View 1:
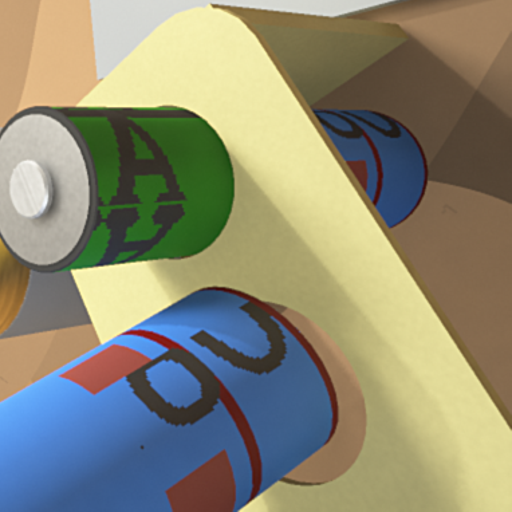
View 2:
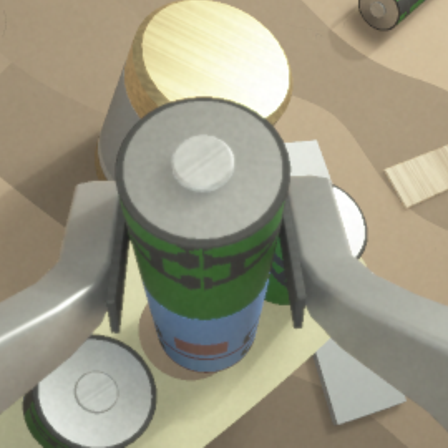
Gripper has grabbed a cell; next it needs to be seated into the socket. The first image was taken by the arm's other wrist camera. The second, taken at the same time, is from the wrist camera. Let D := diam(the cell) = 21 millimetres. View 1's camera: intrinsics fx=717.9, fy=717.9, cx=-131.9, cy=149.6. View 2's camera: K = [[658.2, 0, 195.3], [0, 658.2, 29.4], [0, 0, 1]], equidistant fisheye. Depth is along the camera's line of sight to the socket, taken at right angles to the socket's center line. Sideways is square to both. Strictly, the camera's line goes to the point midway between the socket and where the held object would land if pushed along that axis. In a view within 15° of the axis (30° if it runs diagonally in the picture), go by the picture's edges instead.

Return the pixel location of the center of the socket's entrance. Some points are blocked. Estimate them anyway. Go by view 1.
[271, 390]
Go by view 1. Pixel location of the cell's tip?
[251, 366]
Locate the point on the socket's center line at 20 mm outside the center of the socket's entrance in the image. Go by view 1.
[155, 421]
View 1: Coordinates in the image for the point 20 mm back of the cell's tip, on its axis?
[130, 446]
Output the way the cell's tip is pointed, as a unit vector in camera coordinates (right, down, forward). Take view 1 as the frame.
[0.87, -0.32, 0.38]
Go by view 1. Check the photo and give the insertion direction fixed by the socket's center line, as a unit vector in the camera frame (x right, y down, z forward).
[0.89, -0.02, 0.45]
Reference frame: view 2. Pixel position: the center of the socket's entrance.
[187, 332]
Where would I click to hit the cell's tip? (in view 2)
[206, 326]
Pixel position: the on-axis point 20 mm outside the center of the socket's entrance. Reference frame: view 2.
[218, 307]
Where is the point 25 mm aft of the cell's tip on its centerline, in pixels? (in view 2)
[205, 289]
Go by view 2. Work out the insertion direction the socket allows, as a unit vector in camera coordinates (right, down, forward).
[-0.29, 0.62, 0.73]
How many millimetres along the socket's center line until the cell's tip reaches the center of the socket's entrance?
3.1 mm
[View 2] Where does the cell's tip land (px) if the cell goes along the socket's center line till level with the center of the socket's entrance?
[202, 329]
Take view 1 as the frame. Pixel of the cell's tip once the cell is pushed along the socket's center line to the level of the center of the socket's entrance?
[268, 362]
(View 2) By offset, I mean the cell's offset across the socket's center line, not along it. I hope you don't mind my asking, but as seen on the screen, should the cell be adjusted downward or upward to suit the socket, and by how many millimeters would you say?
Downward, 0.9 mm
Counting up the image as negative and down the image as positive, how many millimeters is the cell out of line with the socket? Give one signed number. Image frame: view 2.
-0.9 mm
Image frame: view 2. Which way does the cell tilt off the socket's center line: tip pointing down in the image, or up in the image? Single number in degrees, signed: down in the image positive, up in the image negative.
0.8
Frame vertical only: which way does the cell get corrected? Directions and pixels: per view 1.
Toward the bottom
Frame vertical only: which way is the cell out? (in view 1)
Toward the top
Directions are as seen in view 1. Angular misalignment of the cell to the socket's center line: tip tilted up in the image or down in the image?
Up
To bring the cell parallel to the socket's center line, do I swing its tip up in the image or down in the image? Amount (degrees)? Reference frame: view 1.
14.3° down
